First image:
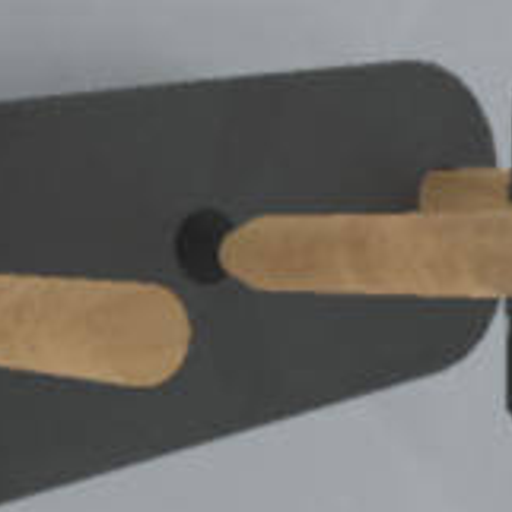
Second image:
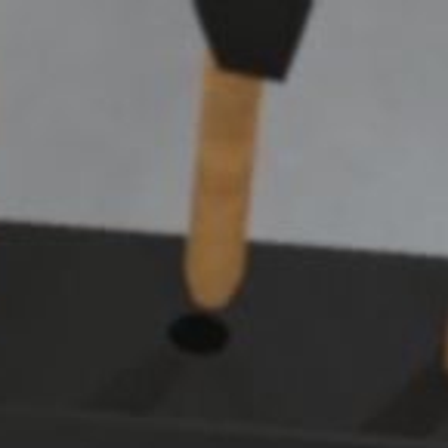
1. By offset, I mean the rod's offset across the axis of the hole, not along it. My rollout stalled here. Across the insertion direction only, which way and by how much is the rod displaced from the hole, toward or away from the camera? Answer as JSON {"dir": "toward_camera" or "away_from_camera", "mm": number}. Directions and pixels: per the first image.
{"dir": "toward_camera", "mm": 0.7}
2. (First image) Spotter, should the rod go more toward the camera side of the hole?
No
